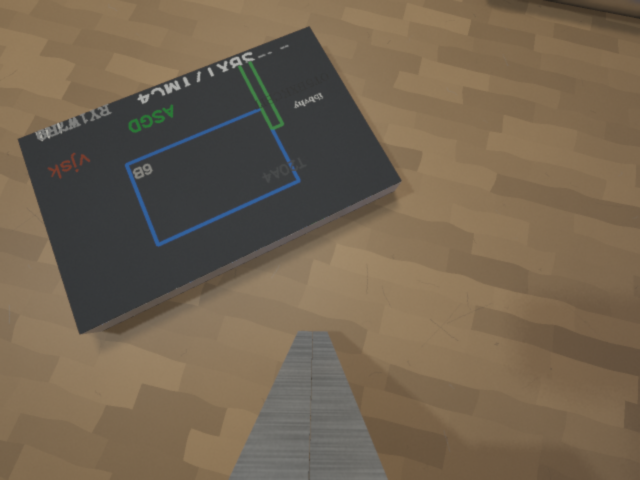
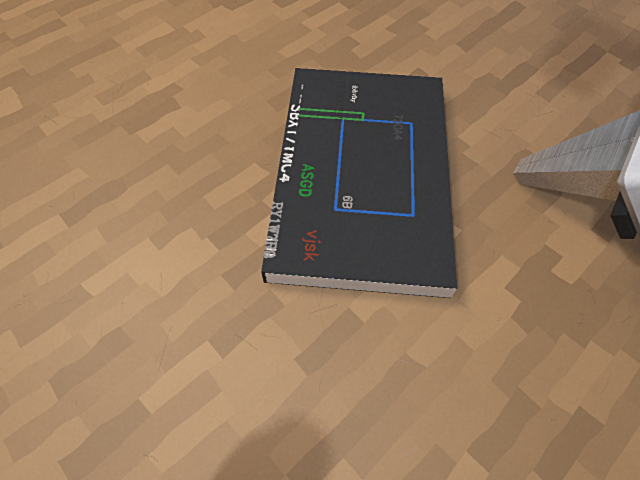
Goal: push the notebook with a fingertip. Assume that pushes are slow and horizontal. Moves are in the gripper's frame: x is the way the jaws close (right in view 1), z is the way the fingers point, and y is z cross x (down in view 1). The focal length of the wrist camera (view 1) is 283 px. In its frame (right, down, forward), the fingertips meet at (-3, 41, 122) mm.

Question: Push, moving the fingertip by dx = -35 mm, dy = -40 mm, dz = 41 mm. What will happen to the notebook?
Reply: It slides along with almost no turn.

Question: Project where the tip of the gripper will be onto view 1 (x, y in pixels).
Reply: (241, 208)

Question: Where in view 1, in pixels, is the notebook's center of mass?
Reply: (214, 166)
